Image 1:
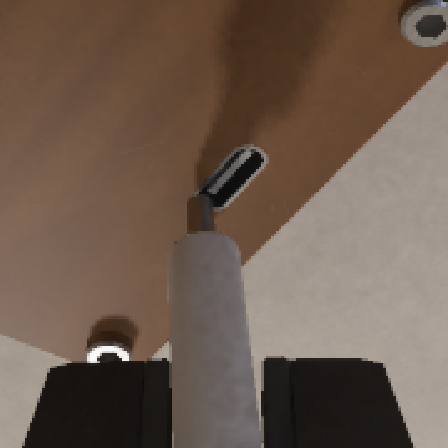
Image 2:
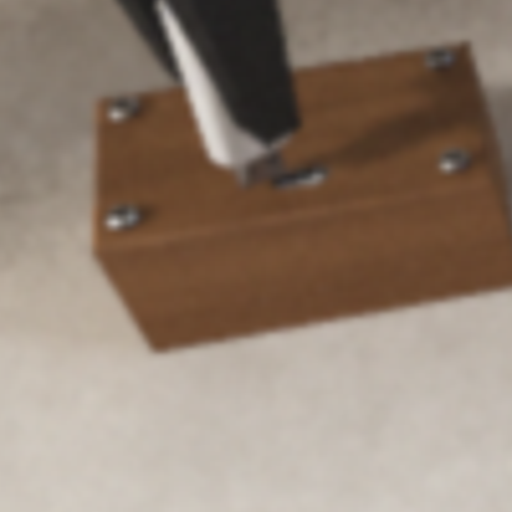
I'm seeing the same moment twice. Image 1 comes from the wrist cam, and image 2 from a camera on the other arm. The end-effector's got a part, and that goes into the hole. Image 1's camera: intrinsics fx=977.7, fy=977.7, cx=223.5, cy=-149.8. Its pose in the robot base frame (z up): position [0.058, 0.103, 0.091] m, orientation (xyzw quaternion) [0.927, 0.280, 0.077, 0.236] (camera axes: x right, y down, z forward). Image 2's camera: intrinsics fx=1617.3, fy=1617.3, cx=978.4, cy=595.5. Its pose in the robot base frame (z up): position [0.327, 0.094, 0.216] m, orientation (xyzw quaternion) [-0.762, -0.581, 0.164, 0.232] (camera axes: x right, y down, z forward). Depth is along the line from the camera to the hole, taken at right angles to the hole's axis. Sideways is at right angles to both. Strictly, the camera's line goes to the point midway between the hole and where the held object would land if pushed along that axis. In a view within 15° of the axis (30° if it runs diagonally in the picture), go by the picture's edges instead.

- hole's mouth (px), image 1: (230, 178)
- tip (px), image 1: (199, 226)
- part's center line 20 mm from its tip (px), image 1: (213, 421)
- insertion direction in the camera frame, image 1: [-0.01, -0.48, 0.88]
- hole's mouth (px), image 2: (299, 177)
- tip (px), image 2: (262, 177)
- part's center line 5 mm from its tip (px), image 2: (255, 153)
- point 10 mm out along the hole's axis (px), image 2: (279, 130)
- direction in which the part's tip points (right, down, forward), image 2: [-0.13, 0.56, 0.82]
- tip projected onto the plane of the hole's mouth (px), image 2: (265, 184)
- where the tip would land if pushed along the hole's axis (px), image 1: (200, 213)

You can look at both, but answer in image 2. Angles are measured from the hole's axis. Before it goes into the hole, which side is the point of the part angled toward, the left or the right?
It's angled toward the left.

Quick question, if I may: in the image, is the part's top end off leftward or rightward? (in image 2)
It is off 6.0° rightward.

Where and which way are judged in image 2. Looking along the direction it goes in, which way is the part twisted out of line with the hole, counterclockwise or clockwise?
It's twisted 33.8° counterclockwise out of line.

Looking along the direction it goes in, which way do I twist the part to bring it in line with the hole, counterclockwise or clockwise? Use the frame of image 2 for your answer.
Twist it 33.8° clockwise.
